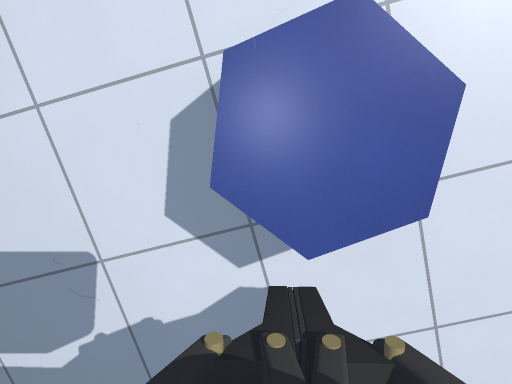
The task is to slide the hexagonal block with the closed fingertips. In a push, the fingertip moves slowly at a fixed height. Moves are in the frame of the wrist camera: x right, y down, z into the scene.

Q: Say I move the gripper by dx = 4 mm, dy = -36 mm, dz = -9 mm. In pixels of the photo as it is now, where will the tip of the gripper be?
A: (308, 203)

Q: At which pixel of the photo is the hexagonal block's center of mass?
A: (321, 134)

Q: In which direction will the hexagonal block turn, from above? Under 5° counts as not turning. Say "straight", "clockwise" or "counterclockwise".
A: straight
